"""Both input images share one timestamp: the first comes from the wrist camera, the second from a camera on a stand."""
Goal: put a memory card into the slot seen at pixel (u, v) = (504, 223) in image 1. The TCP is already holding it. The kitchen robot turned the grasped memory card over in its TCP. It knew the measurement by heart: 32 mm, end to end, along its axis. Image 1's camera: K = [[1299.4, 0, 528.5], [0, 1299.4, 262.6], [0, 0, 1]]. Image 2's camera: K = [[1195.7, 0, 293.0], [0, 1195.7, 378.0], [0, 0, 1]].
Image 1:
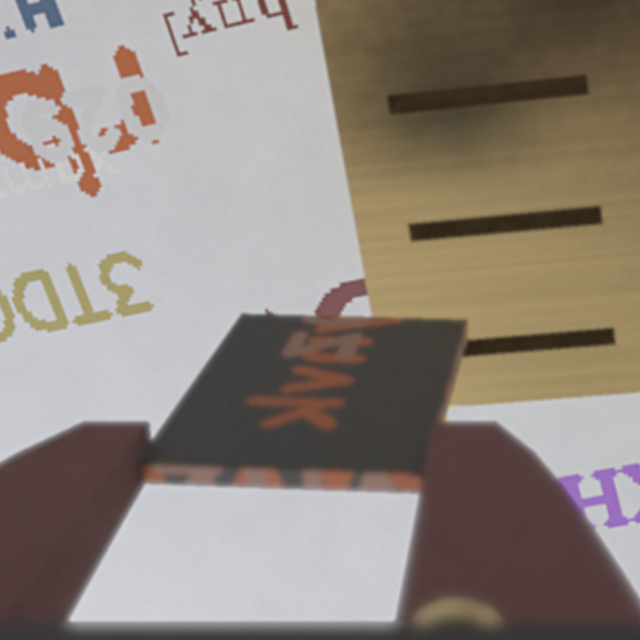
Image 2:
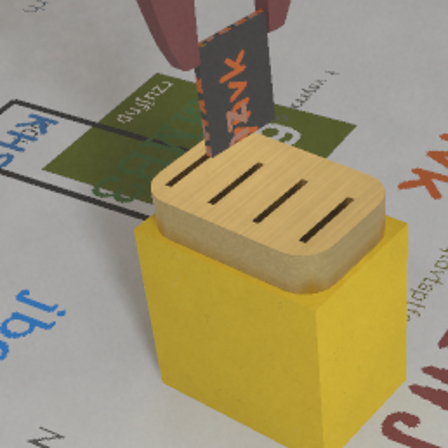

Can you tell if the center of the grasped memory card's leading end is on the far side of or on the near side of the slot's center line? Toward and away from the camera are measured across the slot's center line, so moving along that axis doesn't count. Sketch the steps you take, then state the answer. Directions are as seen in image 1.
Image 1: leading end at (354, 324), slot at (504, 223)
Image 2: leading end at (241, 137), slot at (280, 200)
Let g be the gap along the axis, d the offset away from image 1's camera, and s the offset to the right in image 1
s ≈ -12.3 mm
In image 1 it looks 14.1 mm out along the axis: 0.35 g + 0.93 d + 0.1 s = 14.1
In image 2 it looks 17.6 mm out along the axis: 0.81 g - 0.54 d + 0.24 s = 17.6
Solving: g = 29.1 mm, d = 5.5 mm
Answer: far side
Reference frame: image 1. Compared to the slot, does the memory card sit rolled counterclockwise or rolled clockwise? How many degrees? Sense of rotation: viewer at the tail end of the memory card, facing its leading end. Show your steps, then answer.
Across its leading end, its midline runs from (242, 321) to (467, 327)
Matched to the slot, that would run from (244, 334) to (466, 315)
So it's rolled about 7° clockwise
Answer: clockwise, 7 deg
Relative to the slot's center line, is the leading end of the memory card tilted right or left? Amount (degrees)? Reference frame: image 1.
right, 1 deg
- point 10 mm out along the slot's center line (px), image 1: (497, 253)
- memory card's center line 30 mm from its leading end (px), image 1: (285, 466)
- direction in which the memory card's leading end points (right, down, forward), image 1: [0.07, -0.35, 0.93]
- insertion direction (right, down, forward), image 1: [0.07, -0.37, 0.93]
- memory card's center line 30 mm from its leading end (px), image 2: (229, 35)
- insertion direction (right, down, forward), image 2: [0.06, 0.71, 0.70]
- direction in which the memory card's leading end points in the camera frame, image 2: [0.07, 0.72, 0.69]
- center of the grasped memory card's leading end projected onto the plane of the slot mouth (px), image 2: (250, 224)
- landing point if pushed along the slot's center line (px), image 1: (398, 229)
